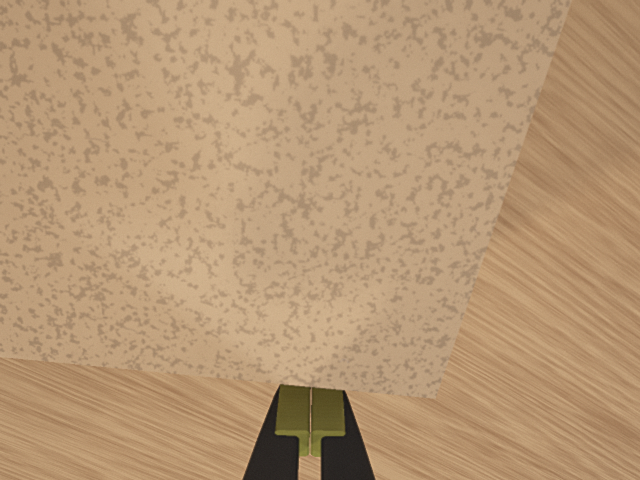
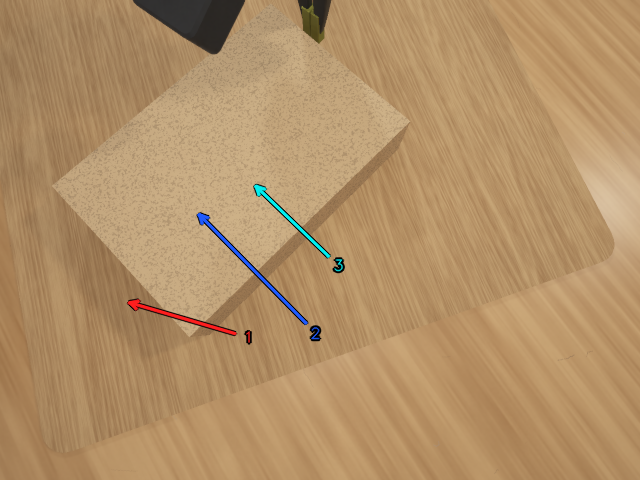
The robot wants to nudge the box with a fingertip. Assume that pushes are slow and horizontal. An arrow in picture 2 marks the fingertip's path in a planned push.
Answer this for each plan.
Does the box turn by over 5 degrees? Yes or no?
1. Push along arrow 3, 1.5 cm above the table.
No
